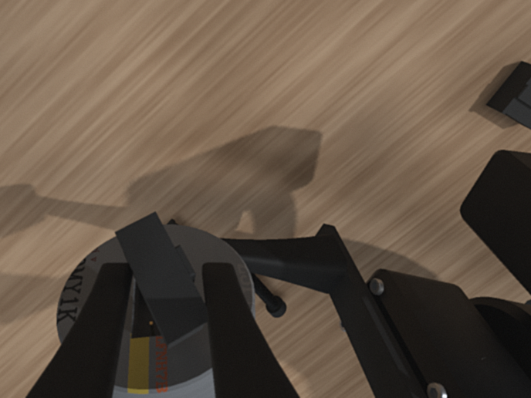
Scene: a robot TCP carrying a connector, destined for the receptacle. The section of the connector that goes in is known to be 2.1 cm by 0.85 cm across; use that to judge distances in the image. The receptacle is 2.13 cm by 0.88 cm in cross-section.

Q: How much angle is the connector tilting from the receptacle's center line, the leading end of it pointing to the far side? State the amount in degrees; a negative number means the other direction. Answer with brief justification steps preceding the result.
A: If it were straight, the connector would be seen about 39° from end-on
It's seen about 10° from end-on
Its tail end leans 39 - 10 = 29° to the near side, so its leading end points to the far side
Answer: 29
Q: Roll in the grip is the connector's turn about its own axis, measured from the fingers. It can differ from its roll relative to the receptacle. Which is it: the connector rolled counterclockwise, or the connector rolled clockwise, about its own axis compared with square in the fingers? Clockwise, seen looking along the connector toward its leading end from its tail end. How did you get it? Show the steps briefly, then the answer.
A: Across its leading end, its midline runs from (146, 304) to (179, 286)
Square in the fingers, that would run from (144, 295) to (181, 295)
So it's rolled about 28° counterclockwise
Answer: Counterclockwise
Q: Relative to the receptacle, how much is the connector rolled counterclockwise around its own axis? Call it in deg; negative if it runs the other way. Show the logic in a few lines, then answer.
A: Across its leading end, its midline runs from (146, 304) to (179, 286)
Matched to the receptacle, that would run from (144, 296) to (181, 293)
So it's rolled about 25° counterclockwise
Answer: 25
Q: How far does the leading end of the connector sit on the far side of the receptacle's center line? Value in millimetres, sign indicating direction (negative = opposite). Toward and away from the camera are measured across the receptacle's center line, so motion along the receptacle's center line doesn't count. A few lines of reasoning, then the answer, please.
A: Leading end at (163, 295), receptacle at (150, 297)
Gap along the axis ≈ 6.8 mm
Pushed straight in, it lands at (166, 314)
Its miss has a component of 19.6 px to the near side
Scale that way ≈ 3.45 px/mm
Offset = 19.6 / 3.45 = 5.7 mm
Answer: -5.7
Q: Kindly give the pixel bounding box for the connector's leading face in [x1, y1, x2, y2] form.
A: [127, 246, 201, 349]
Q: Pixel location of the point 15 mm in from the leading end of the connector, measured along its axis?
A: (162, 282)
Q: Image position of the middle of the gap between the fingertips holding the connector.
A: (167, 270)
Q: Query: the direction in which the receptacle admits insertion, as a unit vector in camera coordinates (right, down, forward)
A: [0.09, 0.86, 0.50]
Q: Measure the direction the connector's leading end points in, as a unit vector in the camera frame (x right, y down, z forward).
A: [-0.02, 0.51, 0.86]
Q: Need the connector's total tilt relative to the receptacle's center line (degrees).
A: 30
